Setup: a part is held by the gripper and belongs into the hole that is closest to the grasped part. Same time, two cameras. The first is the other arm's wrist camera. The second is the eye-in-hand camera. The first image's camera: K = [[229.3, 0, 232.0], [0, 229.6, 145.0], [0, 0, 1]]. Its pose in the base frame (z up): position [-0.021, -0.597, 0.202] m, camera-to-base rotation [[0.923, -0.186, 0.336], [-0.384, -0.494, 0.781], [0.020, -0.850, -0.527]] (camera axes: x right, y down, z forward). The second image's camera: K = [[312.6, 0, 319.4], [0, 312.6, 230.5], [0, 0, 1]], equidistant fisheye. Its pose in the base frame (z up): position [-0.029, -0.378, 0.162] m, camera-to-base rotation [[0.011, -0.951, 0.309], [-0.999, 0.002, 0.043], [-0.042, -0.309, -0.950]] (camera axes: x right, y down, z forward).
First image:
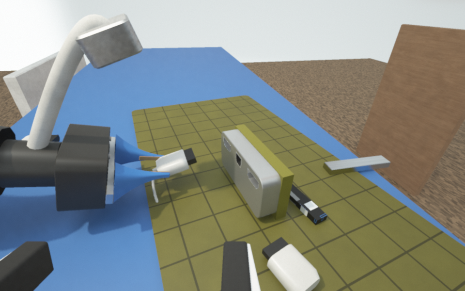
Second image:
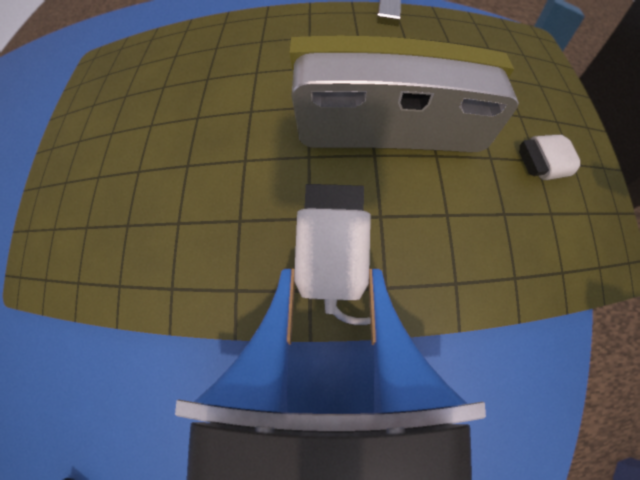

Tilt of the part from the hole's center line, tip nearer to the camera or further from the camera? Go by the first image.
nearer

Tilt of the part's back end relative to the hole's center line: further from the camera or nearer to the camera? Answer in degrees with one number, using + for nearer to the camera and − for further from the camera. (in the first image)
-8

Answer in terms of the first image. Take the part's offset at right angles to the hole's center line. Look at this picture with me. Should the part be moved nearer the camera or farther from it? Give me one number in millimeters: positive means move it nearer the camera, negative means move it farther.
+6 mm

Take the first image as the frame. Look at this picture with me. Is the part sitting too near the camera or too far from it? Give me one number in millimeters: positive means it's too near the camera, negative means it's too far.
-6 mm

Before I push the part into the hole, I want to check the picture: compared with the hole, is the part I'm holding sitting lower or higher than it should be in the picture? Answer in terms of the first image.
lower

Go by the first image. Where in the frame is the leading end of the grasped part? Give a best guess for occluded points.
[194, 155]

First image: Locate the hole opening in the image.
[227, 144]

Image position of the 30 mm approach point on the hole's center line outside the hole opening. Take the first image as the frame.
[202, 149]

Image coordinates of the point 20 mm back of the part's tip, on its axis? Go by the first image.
[177, 161]

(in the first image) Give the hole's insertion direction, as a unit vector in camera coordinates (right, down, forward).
[0.92, -0.19, 0.34]

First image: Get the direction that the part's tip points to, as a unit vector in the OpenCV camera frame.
[0.92, -0.34, 0.19]

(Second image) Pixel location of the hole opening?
[338, 99]

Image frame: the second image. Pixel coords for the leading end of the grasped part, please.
[334, 187]

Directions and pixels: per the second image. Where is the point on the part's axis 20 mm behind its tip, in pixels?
[333, 238]

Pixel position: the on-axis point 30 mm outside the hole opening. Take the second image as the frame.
[340, 157]

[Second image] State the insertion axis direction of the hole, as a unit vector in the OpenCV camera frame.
[0.01, -0.95, 0.31]

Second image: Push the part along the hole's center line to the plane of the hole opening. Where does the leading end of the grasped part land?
[333, 109]

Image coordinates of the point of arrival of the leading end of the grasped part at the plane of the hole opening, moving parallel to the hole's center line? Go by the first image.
[226, 149]

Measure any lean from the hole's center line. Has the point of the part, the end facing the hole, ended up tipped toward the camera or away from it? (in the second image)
Toward the camera

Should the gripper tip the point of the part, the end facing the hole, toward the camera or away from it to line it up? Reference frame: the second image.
Away from it

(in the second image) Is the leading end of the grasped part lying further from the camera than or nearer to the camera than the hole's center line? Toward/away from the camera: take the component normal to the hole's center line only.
further

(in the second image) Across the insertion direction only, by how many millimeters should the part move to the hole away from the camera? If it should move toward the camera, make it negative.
-7 mm
